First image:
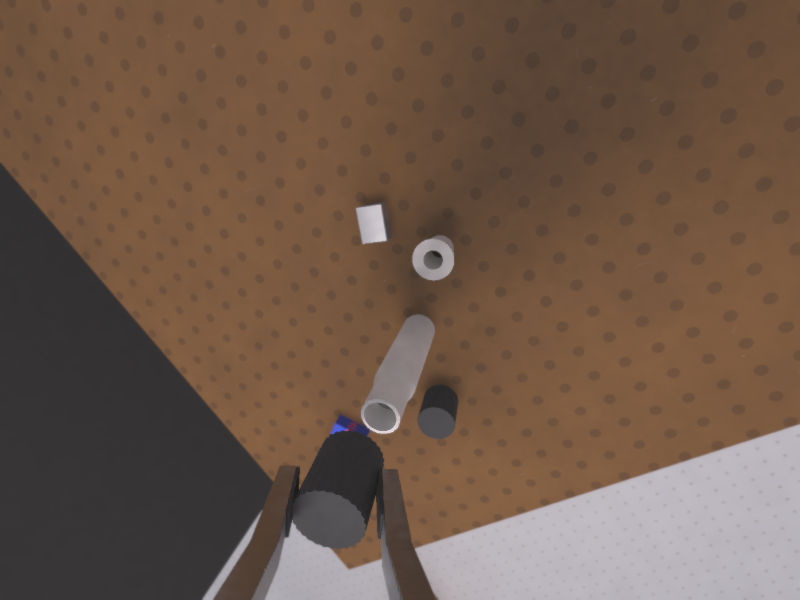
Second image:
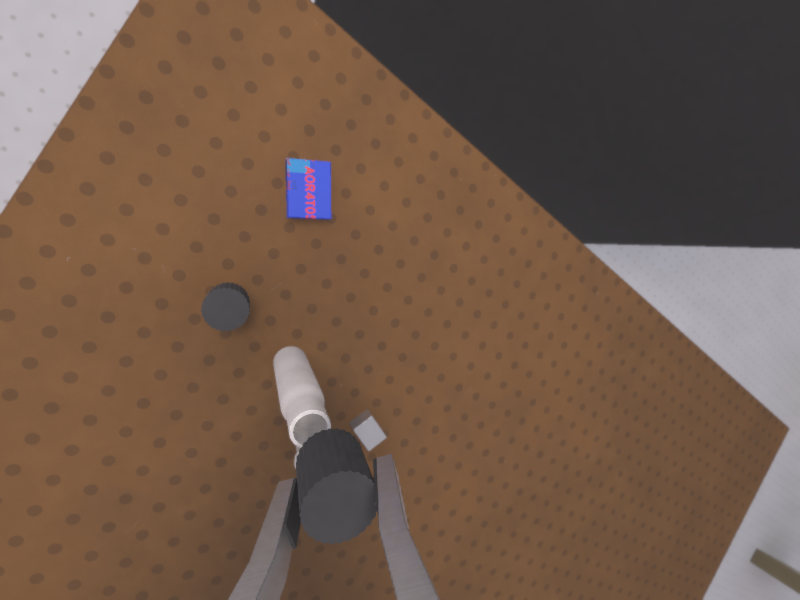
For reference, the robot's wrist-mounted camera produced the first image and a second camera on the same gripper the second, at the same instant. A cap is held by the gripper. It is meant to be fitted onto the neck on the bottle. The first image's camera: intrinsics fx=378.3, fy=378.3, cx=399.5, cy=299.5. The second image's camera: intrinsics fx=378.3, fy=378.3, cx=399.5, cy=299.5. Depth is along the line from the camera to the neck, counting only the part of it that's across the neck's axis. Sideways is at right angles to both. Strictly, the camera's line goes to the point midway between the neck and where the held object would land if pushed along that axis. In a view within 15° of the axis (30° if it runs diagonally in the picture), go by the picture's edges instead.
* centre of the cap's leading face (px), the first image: (352, 456)
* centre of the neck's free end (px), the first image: (380, 417)
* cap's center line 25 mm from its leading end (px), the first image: (331, 511)
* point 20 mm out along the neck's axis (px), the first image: (366, 446)
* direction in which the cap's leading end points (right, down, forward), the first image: [0.17, -0.35, 0.92]
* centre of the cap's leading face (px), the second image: (329, 458)
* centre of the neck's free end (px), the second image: (310, 429)
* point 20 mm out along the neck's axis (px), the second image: (317, 452)
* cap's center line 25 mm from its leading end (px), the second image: (339, 500)
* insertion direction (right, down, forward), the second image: [-0.36, -0.15, 0.92]
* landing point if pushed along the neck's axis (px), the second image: (318, 426)
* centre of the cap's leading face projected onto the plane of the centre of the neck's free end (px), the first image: (372, 414)

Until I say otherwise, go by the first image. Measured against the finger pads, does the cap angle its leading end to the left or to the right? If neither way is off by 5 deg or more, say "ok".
right

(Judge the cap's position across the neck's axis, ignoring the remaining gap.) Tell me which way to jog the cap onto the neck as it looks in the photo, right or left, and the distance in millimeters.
Right, 4 millimeters

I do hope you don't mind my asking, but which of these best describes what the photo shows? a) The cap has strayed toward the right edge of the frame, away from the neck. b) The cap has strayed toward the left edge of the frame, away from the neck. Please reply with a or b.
b

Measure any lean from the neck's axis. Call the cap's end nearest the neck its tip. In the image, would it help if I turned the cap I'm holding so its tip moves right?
Yes

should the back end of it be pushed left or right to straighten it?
left
